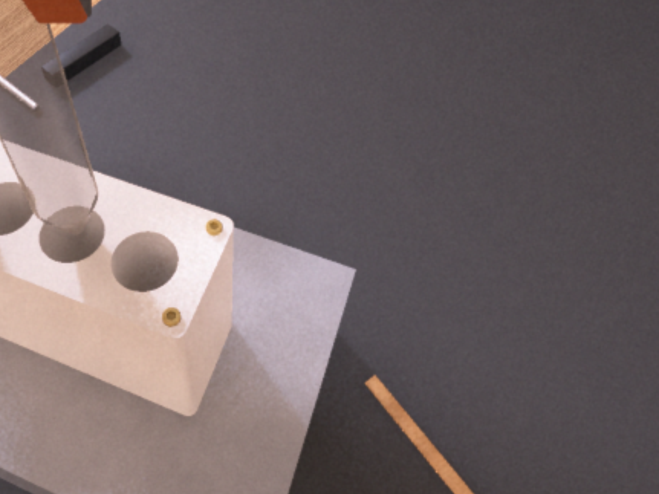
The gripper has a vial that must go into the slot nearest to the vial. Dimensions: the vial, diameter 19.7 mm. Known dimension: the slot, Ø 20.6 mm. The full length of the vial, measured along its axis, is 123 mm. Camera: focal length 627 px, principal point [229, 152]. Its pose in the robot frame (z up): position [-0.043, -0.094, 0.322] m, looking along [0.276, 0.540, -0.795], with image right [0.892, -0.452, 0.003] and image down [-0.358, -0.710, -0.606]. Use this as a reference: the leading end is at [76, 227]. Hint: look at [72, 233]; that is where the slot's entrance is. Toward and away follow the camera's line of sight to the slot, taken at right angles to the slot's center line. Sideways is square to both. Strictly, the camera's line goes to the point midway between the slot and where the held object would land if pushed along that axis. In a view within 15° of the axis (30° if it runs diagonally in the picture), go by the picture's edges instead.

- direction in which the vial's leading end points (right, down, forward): [0.00, 0.61, 0.80]
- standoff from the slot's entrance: 0.2 mm
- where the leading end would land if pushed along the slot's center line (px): [76, 228]
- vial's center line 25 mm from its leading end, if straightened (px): [59, 183]

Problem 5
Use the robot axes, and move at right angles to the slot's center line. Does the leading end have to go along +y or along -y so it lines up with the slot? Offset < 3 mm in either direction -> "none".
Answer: none

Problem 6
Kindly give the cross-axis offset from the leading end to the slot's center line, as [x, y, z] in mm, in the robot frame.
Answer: [-1.8, -1.3, 0.0]

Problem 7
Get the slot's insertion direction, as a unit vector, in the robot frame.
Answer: [0.00, 0.00, -1.00]

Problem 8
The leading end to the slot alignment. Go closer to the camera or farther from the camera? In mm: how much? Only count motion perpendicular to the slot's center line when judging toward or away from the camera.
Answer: 1.3 mm closer

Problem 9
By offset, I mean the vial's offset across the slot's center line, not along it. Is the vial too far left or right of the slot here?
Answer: right

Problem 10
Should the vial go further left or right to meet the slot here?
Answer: left
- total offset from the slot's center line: 2.2 mm
